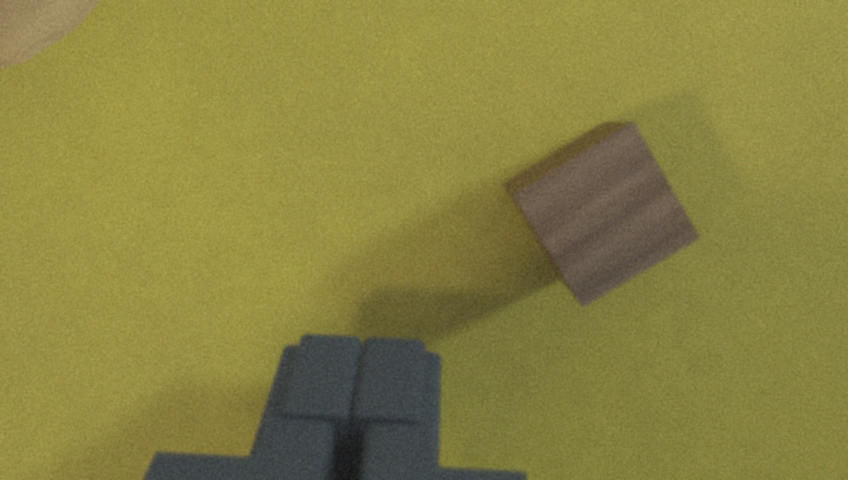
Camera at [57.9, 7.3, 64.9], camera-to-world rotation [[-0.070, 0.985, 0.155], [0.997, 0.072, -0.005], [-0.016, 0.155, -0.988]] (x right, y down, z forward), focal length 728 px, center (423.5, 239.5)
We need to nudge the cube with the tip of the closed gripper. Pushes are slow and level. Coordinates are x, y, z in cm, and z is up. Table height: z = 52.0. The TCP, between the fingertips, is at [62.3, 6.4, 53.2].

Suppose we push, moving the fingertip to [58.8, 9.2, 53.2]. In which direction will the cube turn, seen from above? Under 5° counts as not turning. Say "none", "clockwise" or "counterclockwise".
clockwise

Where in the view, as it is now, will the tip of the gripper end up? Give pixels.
[545, 193]
